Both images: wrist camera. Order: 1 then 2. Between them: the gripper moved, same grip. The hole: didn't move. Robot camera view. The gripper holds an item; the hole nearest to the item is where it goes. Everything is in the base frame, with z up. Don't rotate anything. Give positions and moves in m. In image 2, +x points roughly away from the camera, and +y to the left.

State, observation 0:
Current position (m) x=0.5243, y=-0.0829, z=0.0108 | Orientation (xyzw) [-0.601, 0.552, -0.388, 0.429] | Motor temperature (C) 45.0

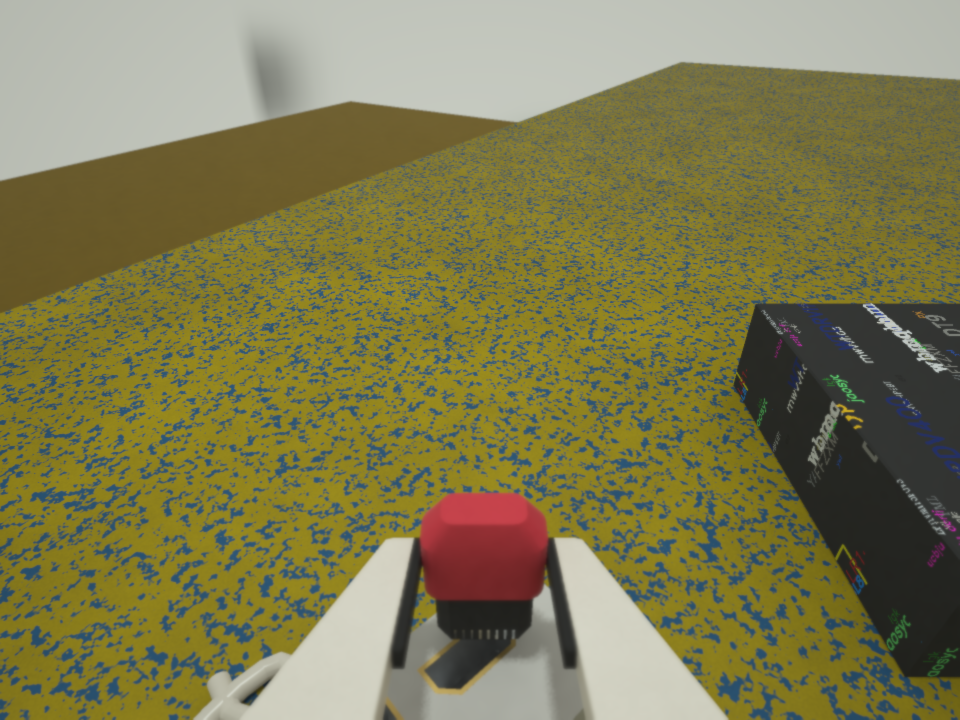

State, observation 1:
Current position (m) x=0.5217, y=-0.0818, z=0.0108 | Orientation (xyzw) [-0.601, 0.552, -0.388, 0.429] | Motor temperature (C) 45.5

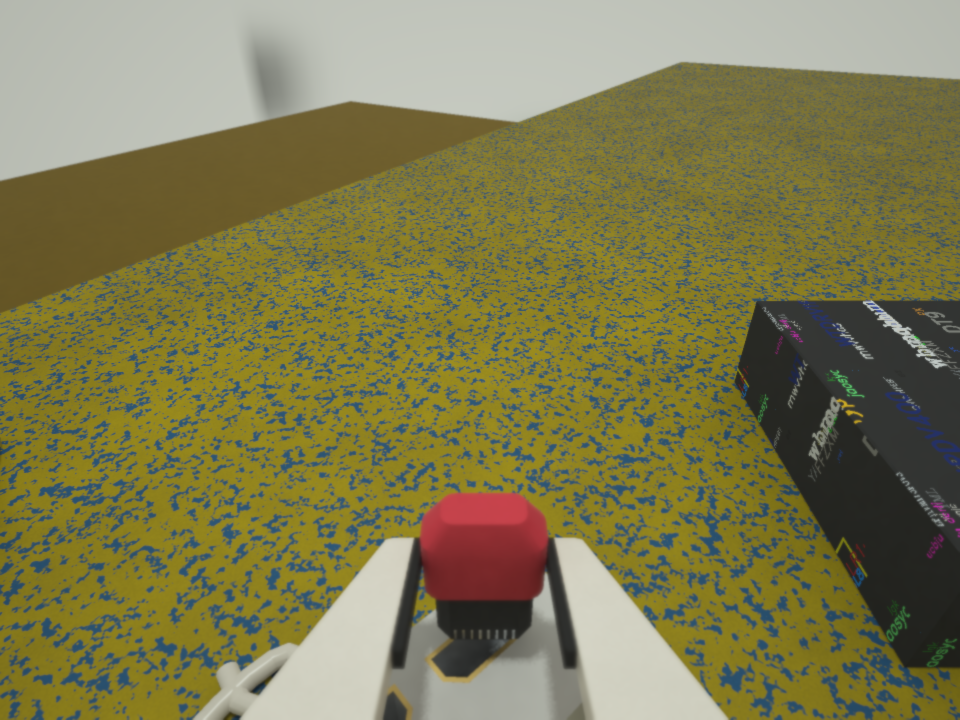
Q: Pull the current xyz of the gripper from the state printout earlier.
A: x=0.5217, y=-0.0818, z=0.0108
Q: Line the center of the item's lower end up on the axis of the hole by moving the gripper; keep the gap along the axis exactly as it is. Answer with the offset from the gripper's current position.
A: x=-0.0015, y=0.0010, z=0.0000
